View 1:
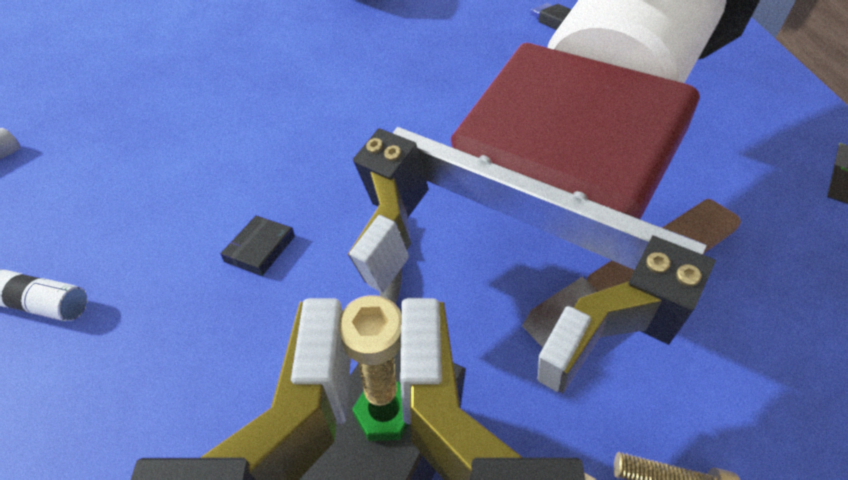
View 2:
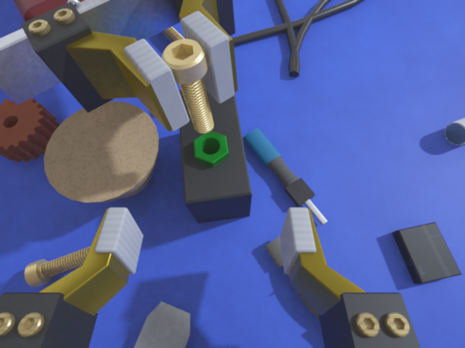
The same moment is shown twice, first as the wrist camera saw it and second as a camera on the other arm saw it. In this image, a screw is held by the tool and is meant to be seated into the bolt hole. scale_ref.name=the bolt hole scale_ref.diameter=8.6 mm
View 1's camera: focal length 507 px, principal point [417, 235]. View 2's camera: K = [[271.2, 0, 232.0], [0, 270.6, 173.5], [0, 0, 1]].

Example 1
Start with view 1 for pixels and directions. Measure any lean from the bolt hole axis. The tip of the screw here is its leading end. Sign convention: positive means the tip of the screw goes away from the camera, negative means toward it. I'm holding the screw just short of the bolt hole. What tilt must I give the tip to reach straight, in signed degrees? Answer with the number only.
-5

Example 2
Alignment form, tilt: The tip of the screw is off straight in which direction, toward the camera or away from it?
The tip is off straight by 5° away from the camera.

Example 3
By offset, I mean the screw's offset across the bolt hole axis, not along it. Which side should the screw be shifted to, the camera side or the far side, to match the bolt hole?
The far side, 2.0 mm.
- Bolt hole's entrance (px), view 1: [383, 406]
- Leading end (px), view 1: [380, 390]
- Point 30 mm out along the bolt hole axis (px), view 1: [377, 347]
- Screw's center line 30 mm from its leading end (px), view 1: [372, 333]
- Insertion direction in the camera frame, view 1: [0.00, 0.68, 0.73]
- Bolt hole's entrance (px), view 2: [210, 146]
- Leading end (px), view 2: [204, 126]
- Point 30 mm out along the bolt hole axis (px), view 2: [201, 103]
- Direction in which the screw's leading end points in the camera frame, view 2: [0.09, 0.45, 0.89]
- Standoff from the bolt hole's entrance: 13.6 mm
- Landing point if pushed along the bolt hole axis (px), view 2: [208, 142]
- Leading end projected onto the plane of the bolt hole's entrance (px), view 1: [383, 413]
